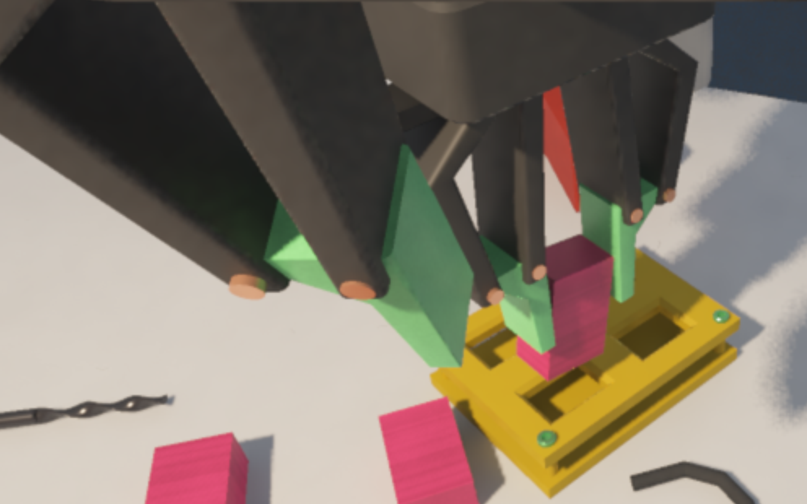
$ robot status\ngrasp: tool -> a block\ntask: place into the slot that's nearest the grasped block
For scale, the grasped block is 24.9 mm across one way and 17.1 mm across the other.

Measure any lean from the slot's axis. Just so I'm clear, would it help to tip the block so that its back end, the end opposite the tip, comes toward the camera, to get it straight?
Yes

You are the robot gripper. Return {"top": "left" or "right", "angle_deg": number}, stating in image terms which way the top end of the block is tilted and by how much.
{"top": "right", "angle_deg": 8}

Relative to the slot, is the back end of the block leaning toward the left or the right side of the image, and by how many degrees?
Toward the right side, 8 degrees
